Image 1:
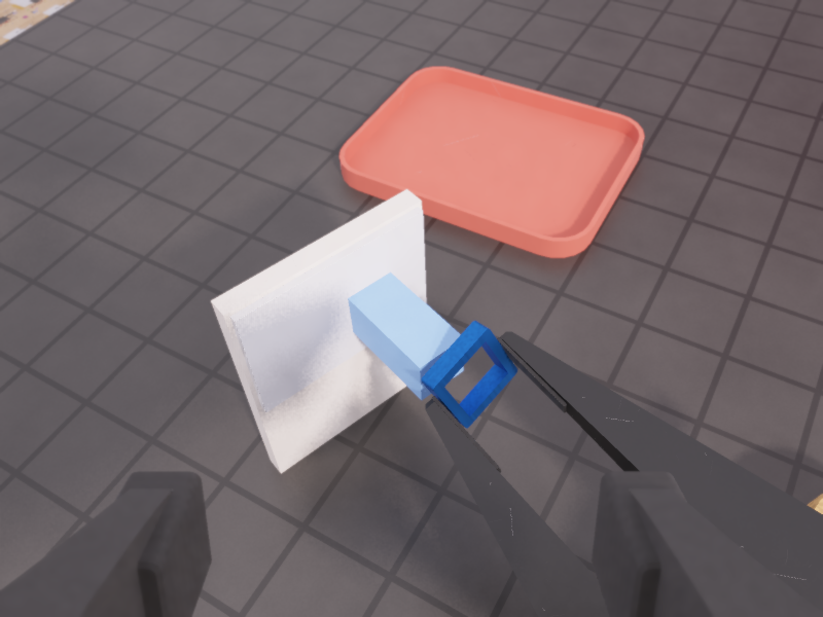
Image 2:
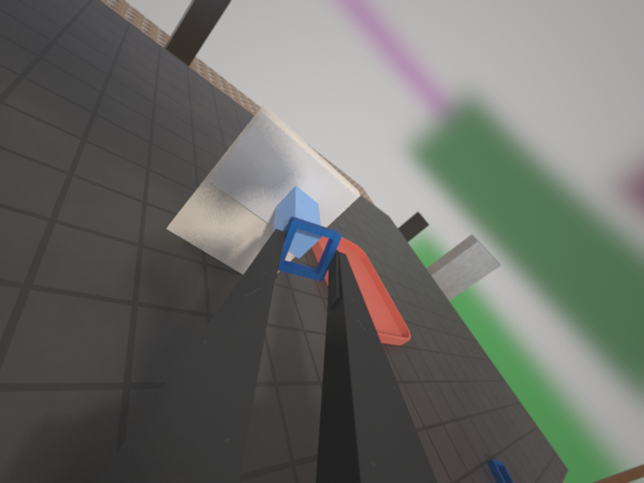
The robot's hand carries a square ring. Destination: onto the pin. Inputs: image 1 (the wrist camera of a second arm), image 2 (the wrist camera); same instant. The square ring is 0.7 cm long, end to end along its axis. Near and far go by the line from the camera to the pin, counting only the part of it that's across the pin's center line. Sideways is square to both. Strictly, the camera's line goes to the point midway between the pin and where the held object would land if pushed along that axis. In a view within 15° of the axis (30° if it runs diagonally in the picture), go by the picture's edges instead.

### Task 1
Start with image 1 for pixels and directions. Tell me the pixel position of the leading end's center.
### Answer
(464, 370)
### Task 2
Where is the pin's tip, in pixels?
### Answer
(442, 369)
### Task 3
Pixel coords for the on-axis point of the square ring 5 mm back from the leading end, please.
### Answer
(474, 377)
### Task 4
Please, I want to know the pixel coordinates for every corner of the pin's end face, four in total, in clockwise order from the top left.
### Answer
(419, 368), (463, 337), (463, 370), (421, 400)
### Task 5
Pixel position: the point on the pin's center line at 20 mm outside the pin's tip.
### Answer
(484, 409)
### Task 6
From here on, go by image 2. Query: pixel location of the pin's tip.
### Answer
(297, 238)
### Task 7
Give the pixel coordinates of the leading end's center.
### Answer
(305, 247)
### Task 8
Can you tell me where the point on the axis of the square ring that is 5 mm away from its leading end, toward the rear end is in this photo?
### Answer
(307, 250)
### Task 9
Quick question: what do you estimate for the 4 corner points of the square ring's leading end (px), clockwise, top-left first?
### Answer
(290, 215), (338, 231), (319, 275), (272, 263)
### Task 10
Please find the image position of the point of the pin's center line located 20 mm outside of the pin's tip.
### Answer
(297, 262)
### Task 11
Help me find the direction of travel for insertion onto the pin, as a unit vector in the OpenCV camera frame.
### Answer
[-0.08, -0.53, 0.84]
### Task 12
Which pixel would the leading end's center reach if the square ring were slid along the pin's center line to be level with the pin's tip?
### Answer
(305, 240)
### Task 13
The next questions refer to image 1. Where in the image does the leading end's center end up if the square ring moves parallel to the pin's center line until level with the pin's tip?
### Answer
(452, 359)
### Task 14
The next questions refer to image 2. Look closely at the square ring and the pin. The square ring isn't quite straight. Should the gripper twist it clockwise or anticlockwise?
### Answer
clockwise
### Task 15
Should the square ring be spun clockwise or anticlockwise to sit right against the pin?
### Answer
clockwise
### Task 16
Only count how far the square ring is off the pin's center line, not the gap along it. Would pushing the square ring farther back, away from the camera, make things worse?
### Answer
Yes
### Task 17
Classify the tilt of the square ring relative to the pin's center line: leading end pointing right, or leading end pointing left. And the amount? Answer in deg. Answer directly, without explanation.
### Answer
Left, 10.0°
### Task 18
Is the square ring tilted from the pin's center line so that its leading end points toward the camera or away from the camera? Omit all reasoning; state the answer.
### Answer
Away
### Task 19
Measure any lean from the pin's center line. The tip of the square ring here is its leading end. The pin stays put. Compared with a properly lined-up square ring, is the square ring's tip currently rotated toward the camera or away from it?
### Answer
The tip is rotated 12.5° away from the camera.
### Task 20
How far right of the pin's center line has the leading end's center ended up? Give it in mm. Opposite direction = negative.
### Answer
4.3
